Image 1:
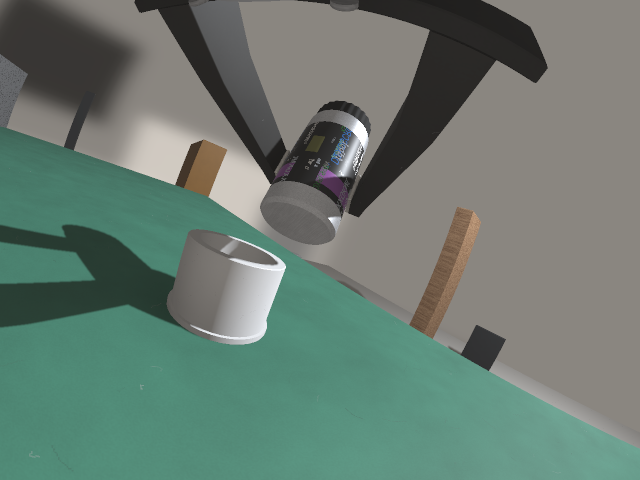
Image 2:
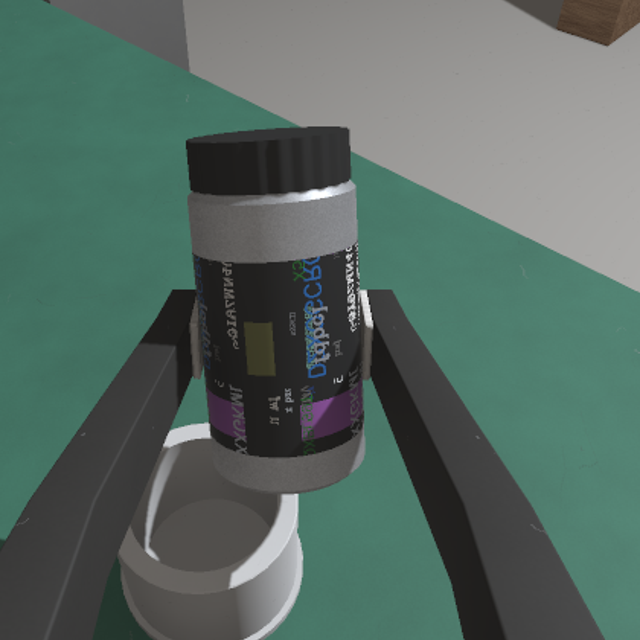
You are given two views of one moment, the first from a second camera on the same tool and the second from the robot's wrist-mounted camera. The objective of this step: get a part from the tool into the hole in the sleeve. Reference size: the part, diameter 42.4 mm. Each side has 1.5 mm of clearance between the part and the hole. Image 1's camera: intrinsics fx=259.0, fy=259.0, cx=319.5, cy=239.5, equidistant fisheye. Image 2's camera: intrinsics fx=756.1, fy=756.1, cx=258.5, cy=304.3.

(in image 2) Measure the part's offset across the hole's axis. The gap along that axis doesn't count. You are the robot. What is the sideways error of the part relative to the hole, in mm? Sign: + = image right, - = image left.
+25.9 mm

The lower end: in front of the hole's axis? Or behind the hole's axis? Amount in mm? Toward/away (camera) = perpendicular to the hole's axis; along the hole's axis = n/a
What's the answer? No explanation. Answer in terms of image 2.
2.8 mm in front

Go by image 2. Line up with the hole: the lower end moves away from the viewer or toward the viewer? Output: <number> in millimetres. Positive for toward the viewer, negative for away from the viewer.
-2.8

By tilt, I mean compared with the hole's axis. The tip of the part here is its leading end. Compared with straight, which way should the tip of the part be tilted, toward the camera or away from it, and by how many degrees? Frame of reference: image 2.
Away from the camera, 29°

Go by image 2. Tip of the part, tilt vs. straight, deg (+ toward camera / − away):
29°
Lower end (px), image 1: (295, 225)
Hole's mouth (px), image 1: (237, 247)
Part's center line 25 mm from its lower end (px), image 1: (312, 189)
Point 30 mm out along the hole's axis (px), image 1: (256, 196)
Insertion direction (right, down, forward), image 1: [-0.37, 0.93, 0.06]
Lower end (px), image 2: (288, 458)
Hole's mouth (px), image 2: (202, 500)
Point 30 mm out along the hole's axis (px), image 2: (194, 443)
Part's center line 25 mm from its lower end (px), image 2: (283, 375)
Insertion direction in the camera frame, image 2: [0.03, 0.70, 0.71]
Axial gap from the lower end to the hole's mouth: 23.3 mm
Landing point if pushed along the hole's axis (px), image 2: (288, 501)
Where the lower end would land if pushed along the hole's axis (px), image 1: (279, 266)
